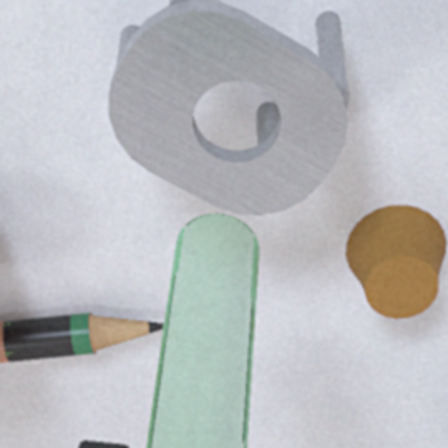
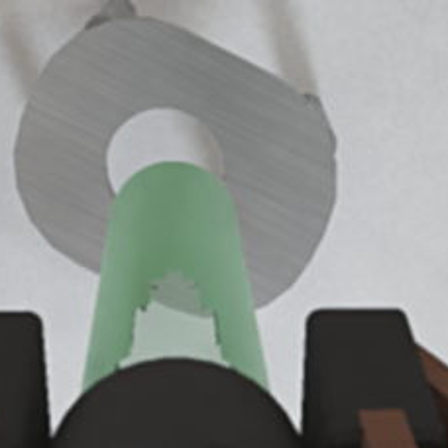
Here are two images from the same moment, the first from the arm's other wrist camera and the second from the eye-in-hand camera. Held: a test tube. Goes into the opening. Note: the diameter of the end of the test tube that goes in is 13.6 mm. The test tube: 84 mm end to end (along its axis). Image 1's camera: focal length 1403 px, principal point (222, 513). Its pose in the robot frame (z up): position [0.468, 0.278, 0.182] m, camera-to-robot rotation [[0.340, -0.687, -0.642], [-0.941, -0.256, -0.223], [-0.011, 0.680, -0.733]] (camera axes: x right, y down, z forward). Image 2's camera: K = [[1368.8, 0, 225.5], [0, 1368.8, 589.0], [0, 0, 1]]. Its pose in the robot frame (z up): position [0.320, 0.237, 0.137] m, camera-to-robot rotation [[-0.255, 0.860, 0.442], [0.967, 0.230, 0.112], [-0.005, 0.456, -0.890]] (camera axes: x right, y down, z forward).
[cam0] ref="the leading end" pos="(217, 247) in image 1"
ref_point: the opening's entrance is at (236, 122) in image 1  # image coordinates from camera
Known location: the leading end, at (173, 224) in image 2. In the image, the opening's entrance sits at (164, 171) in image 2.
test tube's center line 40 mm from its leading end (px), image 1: (201, 400)
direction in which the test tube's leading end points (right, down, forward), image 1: [0.05, -0.67, 0.74]
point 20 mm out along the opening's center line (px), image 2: (156, 201)
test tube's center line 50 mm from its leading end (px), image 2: (175, 374)
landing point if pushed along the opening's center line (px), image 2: (184, 159)
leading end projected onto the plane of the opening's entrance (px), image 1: (220, 129)
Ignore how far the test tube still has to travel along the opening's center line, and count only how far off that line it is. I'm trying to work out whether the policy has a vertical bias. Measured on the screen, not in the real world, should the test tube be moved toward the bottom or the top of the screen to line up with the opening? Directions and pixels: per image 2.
Bottom
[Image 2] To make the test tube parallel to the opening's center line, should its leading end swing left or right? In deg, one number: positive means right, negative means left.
+2
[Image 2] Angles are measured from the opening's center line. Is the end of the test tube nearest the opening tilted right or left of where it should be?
left
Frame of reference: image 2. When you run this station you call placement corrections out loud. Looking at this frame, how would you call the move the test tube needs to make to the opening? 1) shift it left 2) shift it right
1
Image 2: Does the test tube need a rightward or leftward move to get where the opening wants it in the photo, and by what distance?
Leftward, 2.8 mm
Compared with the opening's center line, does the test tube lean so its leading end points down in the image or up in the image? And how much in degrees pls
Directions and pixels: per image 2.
0 deg
